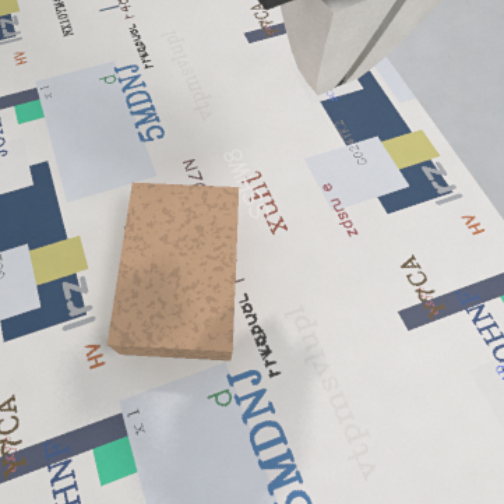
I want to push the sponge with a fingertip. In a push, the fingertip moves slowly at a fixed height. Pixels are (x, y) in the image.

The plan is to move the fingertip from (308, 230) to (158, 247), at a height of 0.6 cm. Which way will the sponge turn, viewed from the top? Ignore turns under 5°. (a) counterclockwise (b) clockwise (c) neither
a

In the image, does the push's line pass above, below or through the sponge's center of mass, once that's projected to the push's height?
Above it

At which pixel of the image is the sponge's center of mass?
(180, 269)
